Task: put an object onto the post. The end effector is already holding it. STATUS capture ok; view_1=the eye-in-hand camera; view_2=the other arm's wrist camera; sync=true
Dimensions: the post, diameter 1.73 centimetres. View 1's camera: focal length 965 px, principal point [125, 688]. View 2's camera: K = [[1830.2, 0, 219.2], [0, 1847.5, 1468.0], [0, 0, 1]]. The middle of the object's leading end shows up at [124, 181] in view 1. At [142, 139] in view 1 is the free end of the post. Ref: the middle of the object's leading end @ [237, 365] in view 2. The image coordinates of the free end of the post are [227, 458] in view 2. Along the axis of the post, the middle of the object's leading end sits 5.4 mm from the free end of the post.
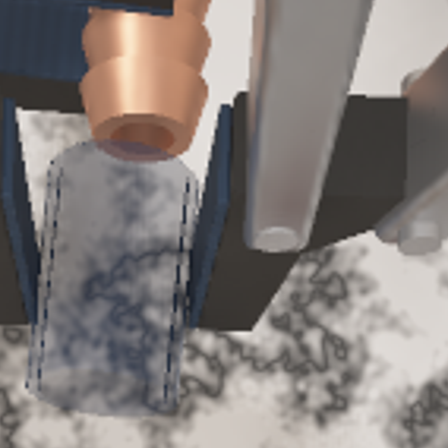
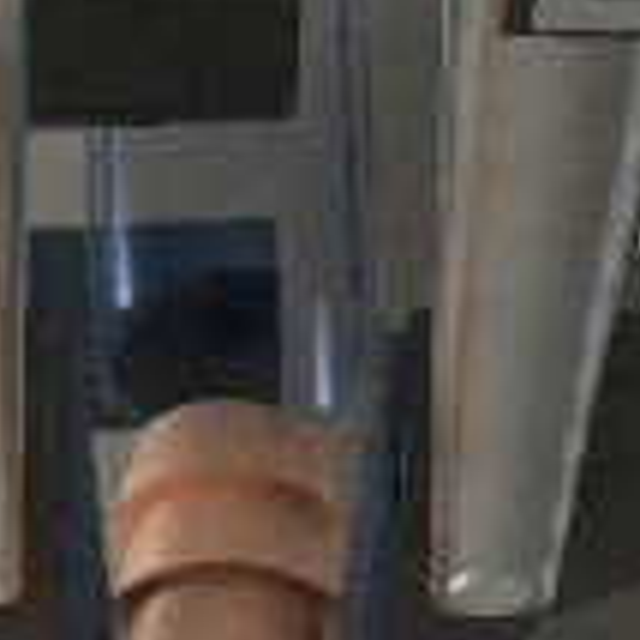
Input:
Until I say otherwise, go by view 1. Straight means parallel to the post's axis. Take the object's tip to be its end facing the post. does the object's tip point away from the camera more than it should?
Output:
yes

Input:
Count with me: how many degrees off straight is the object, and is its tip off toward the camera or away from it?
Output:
3.7 degrees, away from the camera.

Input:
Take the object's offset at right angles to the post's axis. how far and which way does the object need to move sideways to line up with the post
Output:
2.3 mm right

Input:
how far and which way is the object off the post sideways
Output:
2.3 mm left

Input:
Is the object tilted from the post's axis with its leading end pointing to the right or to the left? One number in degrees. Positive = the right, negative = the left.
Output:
3.9

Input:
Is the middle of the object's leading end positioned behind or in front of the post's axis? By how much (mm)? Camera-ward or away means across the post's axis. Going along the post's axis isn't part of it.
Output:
behind, 0.6 mm

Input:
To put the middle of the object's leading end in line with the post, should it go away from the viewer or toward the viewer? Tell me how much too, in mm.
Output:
toward, 0.6 mm

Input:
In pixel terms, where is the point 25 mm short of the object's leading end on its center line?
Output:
[104, 365]

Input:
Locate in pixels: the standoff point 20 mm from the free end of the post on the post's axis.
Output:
[136, 291]

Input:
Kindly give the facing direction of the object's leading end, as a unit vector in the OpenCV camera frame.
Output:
[0.11, -0.99, -0.01]

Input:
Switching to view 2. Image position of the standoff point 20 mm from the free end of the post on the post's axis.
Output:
[231, 190]

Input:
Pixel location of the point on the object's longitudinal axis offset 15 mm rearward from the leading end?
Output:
[227, 150]

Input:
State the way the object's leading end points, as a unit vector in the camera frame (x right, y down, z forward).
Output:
[0.05, 1.00, 0.02]

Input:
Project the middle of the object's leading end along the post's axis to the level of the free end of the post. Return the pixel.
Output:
[236, 439]

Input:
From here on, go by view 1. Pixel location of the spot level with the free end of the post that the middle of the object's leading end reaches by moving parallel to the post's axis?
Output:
[125, 140]

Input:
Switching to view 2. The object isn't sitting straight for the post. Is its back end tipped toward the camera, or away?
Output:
Toward

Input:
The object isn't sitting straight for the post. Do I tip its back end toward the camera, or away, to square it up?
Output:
Away

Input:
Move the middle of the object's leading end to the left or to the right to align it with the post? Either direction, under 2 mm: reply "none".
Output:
none
